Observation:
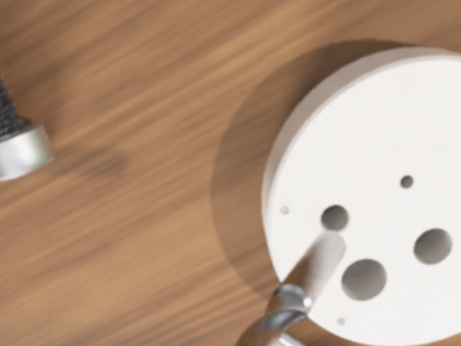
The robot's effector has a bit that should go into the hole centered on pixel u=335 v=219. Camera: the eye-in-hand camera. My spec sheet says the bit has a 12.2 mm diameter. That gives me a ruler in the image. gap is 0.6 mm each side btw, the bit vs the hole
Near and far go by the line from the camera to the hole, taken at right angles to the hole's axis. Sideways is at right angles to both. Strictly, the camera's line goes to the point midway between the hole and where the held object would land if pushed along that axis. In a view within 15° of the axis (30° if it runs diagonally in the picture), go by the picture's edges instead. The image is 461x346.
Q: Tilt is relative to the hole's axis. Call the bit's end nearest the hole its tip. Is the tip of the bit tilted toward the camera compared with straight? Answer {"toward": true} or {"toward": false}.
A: {"toward": false}
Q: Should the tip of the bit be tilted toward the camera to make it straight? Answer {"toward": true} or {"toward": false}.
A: {"toward": true}
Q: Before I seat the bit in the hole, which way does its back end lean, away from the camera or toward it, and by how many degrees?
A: Toward the camera, by 11.5 degrees.
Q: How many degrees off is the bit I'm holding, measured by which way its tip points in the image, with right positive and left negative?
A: 18.9°
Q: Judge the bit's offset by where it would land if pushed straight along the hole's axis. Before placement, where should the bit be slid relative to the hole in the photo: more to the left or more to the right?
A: It should be slid more to the right.
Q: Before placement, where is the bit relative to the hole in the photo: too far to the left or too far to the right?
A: It's too far to the left.
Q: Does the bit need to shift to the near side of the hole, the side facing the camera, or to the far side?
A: far
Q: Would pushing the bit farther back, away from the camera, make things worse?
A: No
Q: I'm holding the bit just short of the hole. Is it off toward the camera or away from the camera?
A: It's off toward the camera.
